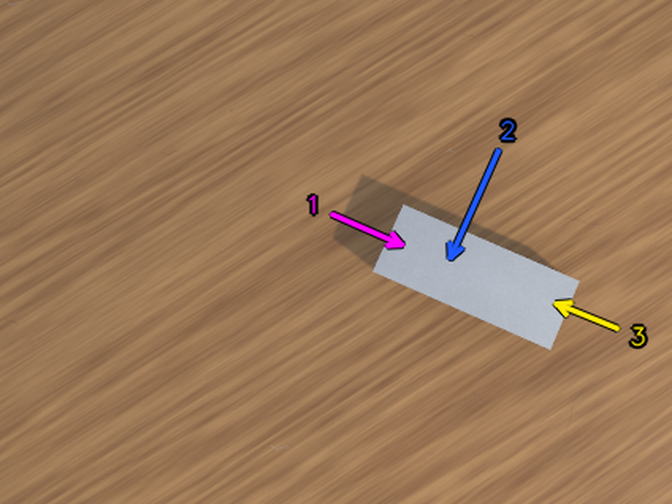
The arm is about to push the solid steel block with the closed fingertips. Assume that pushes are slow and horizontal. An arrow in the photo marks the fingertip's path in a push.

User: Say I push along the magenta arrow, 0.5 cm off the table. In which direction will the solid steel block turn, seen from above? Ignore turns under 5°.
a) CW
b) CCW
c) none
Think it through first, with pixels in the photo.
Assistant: The push goes from [332, 214] to [401, 244].
In the photo, it goes mostly right.
The center of mass is at [476, 277].
The push's line passes through the center of mass.
Pushing right, through the center of mass, slides it with almost no turn.
Answer: c
